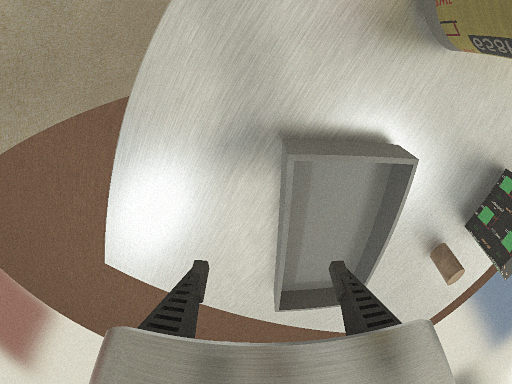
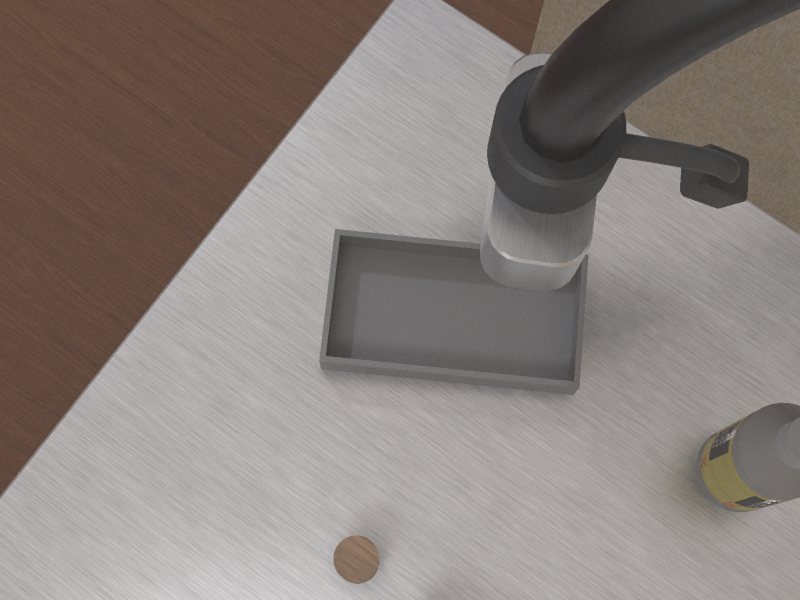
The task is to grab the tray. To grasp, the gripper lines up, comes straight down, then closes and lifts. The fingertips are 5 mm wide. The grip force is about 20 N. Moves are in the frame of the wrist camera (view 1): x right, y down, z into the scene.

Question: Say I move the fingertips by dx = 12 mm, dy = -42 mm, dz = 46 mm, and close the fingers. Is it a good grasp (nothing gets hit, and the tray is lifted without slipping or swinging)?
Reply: Yes.
